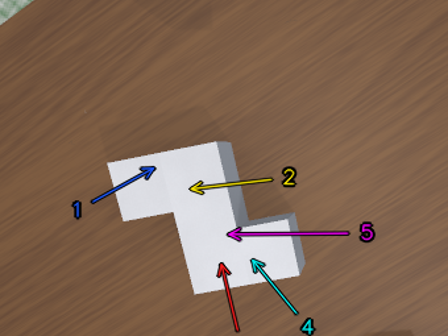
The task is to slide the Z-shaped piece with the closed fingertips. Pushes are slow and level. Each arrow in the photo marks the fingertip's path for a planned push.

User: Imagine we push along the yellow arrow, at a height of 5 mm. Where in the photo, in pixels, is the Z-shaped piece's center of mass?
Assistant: (213, 216)

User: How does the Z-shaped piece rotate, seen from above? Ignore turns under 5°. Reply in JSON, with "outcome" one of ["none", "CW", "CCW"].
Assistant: {"outcome": "CCW"}
